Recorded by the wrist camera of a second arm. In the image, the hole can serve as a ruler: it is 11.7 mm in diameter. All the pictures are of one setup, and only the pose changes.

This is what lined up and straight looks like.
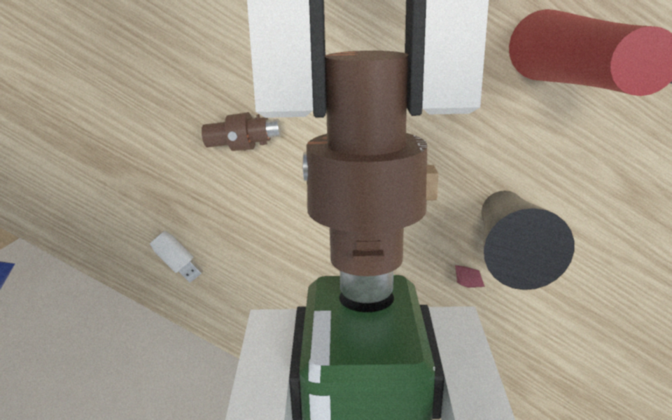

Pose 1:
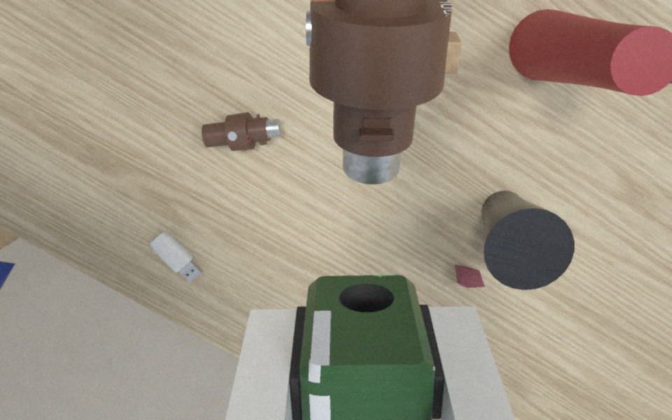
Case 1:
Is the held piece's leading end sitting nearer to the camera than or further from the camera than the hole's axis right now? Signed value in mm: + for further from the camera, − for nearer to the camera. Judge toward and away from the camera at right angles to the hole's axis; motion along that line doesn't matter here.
1.6
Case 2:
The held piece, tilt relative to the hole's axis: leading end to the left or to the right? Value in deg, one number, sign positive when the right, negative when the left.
-3
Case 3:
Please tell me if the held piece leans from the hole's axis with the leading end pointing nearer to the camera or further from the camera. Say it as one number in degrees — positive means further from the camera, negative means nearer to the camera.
14
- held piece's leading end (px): (370,169)
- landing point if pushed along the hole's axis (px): (370,293)
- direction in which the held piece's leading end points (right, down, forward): [-0.01, 0.80, 0.60]

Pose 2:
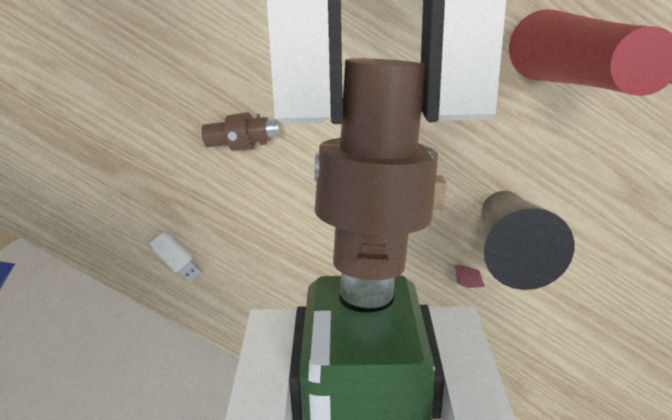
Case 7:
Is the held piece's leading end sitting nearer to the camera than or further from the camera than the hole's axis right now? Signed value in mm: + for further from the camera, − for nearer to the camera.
-0.2
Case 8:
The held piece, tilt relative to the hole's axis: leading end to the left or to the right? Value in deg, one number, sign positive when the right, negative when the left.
-4
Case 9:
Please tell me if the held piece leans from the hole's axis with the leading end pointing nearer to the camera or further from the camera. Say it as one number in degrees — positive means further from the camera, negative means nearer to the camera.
-3
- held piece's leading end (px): (366,295)
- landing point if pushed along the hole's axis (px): (366,297)
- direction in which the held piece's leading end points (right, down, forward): [-0.05, 0.94, 0.33]

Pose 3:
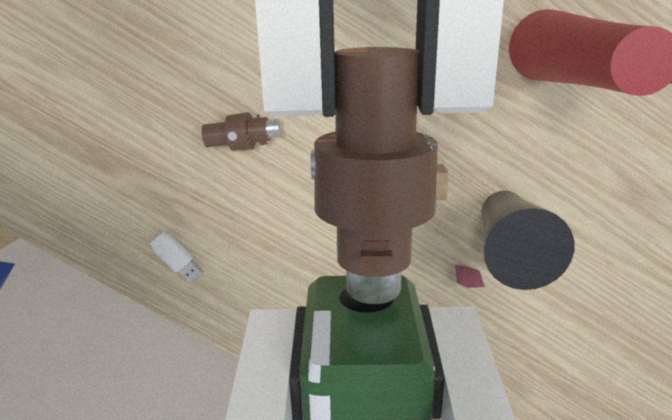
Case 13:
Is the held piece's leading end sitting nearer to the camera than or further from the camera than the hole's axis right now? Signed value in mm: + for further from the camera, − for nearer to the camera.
-1.7
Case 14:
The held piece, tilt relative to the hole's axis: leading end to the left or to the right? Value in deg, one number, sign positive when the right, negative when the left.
0
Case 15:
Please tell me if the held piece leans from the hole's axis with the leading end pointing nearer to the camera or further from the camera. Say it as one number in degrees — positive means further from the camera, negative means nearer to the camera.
0
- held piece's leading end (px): (373,290)
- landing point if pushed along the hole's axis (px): (373,301)
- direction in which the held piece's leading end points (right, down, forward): [0.01, 0.92, 0.38]

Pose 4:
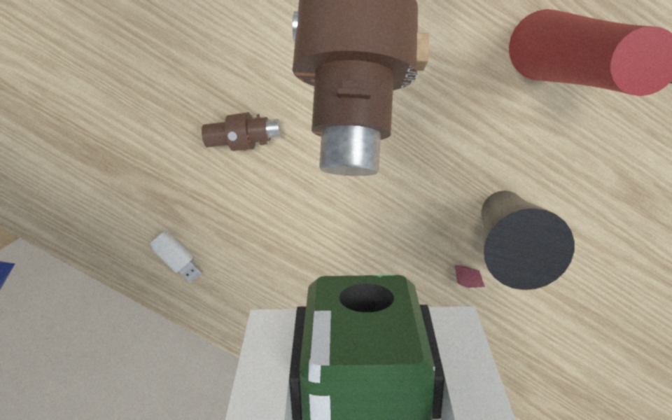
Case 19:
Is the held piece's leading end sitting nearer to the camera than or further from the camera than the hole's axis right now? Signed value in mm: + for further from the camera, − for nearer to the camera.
-3.7
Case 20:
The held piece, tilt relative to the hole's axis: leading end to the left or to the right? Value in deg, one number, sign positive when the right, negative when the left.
-4
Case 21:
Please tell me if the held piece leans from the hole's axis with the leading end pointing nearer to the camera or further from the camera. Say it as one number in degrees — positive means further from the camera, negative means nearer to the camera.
-28
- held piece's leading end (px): (348,171)
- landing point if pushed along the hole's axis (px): (350,306)
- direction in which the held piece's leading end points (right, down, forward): [-0.06, 0.99, -0.09]

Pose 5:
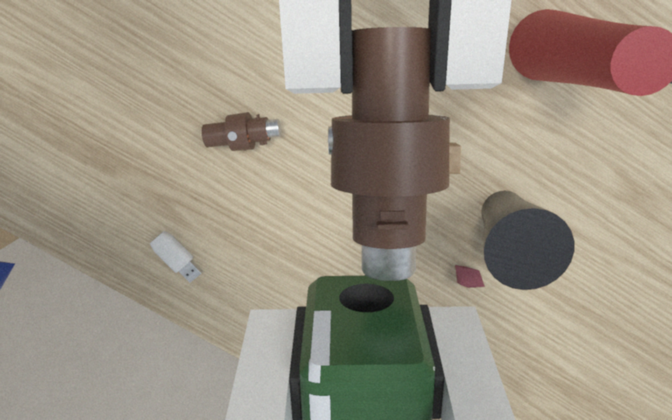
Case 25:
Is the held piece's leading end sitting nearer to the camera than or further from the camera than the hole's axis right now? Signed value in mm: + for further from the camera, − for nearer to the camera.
0.4
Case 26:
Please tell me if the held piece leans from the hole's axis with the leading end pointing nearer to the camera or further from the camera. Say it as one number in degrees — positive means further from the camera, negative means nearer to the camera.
-9
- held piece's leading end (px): (388,271)
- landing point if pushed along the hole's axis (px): (388,296)
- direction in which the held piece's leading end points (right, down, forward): [0.01, 0.97, 0.24]
